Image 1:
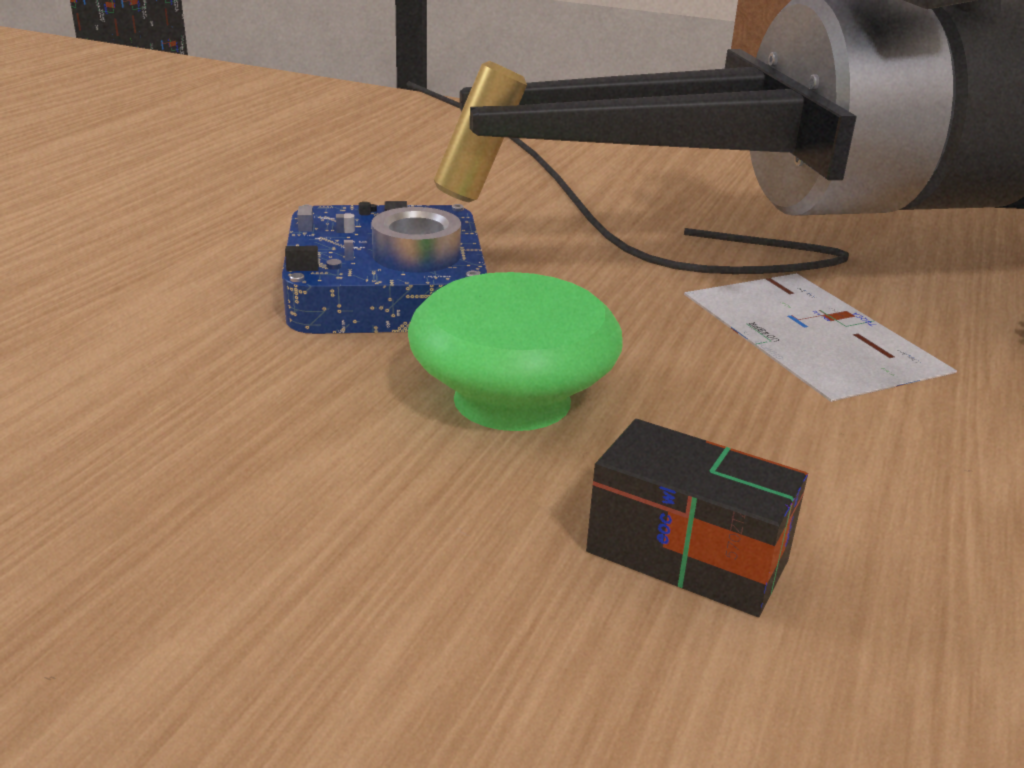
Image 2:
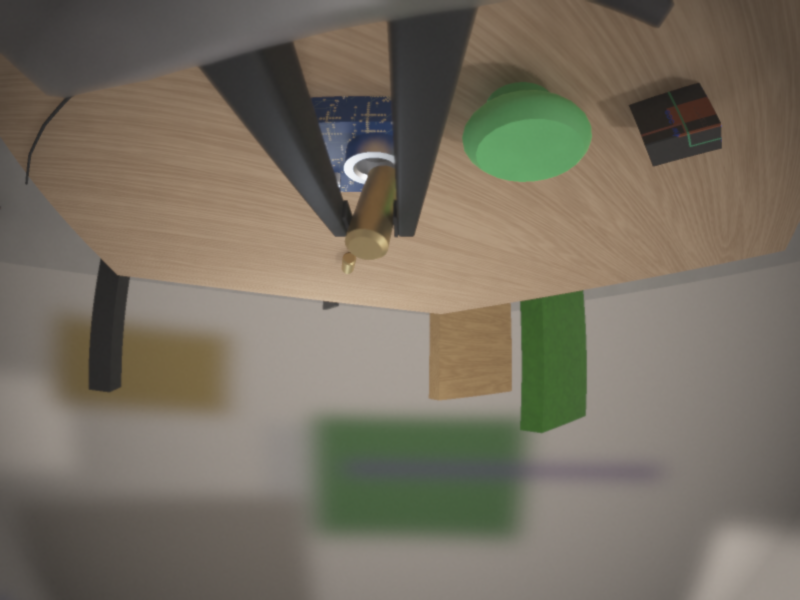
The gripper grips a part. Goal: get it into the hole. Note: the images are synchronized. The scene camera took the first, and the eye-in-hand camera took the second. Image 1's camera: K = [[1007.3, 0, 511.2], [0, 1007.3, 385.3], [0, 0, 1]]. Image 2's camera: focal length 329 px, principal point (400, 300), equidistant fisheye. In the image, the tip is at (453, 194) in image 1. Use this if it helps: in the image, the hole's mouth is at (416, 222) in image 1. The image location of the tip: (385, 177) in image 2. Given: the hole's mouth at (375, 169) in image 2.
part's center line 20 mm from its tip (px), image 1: (476, 140)
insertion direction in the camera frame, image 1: [-0.04, 0.86, 0.50]
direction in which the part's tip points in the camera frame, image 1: [-0.41, 0.87, 0.29]
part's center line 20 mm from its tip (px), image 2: (377, 204)
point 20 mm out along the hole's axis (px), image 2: (373, 204)
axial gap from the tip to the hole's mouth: 12 mm
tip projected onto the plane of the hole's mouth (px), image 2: (386, 156)
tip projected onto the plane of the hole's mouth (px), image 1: (453, 228)
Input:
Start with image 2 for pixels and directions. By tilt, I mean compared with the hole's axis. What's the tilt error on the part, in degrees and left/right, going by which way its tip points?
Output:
9° right
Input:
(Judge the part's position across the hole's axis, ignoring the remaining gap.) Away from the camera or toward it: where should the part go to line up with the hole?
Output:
Away from it
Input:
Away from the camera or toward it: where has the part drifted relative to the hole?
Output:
Toward it
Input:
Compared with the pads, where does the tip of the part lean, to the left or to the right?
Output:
right
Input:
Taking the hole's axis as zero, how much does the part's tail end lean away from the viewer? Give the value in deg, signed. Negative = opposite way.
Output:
-23
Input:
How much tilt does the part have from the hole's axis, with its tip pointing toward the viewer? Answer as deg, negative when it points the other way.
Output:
-23
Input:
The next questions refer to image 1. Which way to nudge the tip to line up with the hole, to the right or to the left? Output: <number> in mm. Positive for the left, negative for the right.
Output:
+13
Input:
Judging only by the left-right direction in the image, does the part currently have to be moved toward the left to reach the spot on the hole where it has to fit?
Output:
Yes
